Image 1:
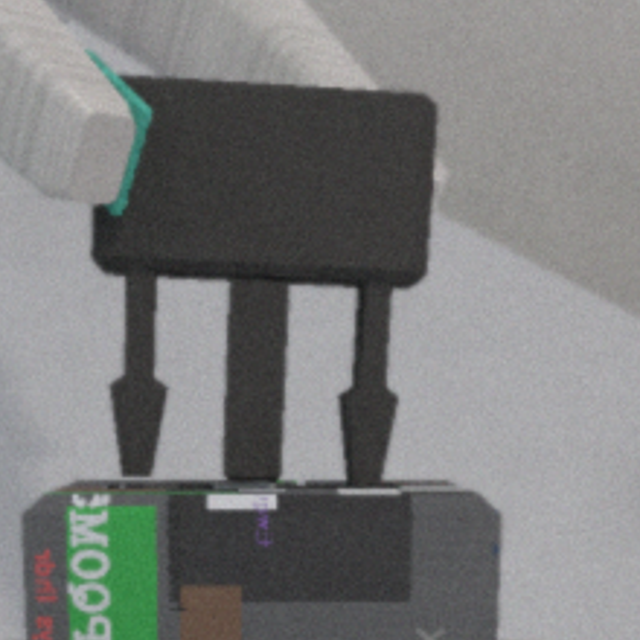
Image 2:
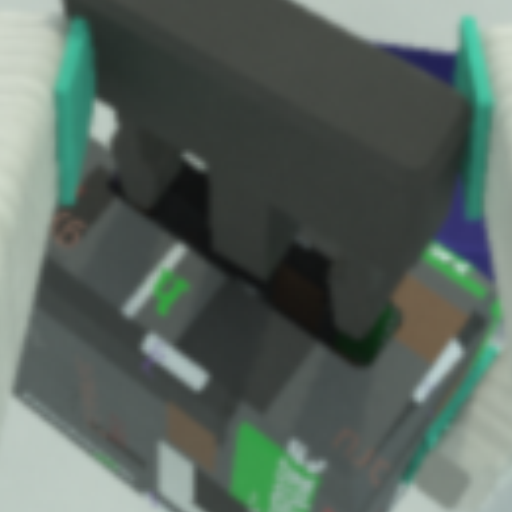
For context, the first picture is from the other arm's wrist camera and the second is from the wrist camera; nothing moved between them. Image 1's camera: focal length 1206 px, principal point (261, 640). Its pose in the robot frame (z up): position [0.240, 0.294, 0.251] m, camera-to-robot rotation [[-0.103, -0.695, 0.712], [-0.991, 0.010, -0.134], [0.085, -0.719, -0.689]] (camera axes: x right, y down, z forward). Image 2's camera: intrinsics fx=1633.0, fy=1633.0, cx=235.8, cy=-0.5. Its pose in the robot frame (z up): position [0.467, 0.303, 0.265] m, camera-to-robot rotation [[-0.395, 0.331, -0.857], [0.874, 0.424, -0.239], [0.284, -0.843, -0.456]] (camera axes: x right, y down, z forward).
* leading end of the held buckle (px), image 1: (250, 480)
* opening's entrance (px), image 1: (251, 487)
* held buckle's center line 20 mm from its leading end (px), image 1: (258, 282)
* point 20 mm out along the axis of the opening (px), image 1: (251, 289)
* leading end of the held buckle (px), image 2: (256, 241)
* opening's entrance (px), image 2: (252, 248)
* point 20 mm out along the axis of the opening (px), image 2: (262, 156)
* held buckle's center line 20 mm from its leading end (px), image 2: (257, 145)
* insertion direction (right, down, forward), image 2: [-0.04, 0.52, 0.85]
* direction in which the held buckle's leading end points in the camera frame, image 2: [0.00, 0.53, 0.85]
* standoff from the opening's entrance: 1 mm
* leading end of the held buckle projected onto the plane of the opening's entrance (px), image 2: (256, 245)
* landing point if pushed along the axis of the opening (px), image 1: (250, 487)

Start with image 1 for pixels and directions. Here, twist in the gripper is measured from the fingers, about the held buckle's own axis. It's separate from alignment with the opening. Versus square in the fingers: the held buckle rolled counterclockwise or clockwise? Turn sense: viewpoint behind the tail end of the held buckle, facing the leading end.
clockwise

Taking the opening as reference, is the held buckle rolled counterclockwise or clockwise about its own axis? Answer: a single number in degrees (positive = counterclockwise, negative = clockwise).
3

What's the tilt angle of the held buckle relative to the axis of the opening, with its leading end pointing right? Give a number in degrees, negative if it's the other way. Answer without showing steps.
-2

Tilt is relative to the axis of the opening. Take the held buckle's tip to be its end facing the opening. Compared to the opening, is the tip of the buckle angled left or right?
Left.
